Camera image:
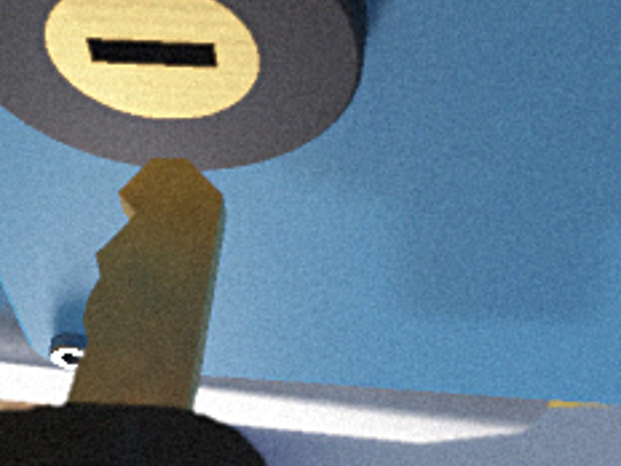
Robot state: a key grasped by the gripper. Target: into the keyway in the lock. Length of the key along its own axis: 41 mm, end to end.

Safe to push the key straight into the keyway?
No. Tilt the key's tail end 7 deg to the far side, pivoting on its leading end. Twist it 3 deg clockwise, as seen from its tail end. Move the key 0.26 cm left and 0.59 cm to the near side. Then guide it straight in.
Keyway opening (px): (152, 52)
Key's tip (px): (172, 168)
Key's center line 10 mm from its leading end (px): (150, 287)
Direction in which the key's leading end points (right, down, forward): [0.13, -0.89, 0.43]
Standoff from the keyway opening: 0.46 cm
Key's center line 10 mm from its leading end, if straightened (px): (152, 297)
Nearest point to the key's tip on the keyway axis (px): (142, 111)
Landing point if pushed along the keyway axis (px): (181, 112)
